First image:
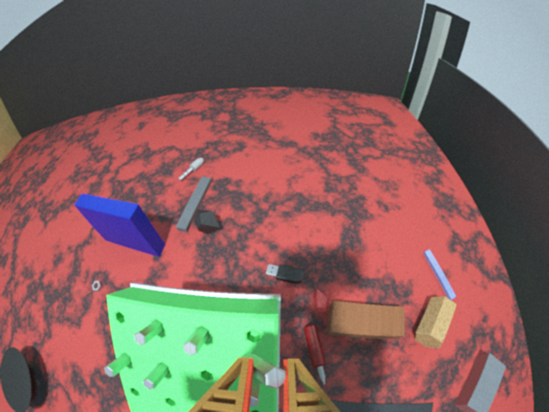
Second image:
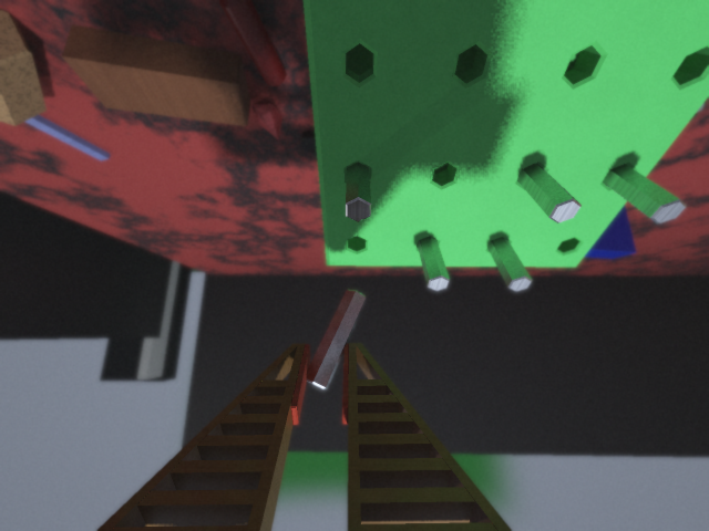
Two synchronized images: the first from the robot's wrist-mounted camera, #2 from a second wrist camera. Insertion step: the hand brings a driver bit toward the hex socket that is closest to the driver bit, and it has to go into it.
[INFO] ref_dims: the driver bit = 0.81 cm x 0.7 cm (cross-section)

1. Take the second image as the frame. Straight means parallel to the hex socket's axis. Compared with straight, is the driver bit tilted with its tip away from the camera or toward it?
It's tilted with its tip toward the camera.

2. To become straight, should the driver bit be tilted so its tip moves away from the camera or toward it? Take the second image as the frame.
It should be tilted so its tip moves away from the camera.

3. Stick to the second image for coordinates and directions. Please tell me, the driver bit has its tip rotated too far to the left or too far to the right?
Too far to the right.

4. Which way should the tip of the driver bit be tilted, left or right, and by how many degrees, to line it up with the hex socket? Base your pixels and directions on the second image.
Left, 24 degrees
